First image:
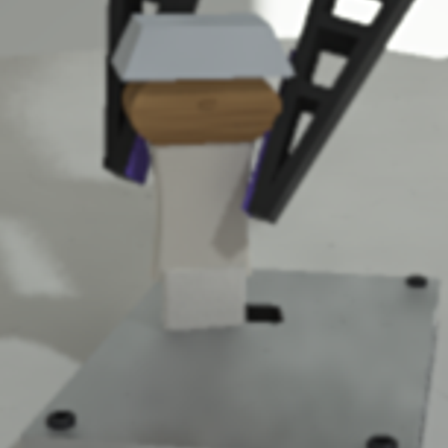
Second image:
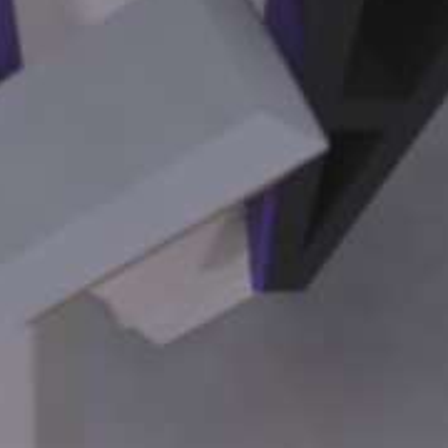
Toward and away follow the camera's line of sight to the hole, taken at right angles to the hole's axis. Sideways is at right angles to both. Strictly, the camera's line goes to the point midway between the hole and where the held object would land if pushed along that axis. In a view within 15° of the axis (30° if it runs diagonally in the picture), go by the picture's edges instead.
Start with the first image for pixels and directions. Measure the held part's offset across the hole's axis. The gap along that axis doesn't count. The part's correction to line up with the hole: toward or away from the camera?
Away

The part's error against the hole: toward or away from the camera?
Toward

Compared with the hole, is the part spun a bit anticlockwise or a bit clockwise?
anticlockwise

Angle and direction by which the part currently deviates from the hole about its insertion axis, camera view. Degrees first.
25° counterclockwise

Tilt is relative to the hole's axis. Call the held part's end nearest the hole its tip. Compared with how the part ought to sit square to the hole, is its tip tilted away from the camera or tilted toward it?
Away from the camera

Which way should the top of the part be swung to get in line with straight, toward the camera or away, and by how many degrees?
Away from the camera, 5°

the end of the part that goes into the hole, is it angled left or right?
left

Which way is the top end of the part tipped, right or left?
It's tipped right.

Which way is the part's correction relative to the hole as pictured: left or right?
Right

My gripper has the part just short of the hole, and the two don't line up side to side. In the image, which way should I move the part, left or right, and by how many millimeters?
Right, 9.9 mm
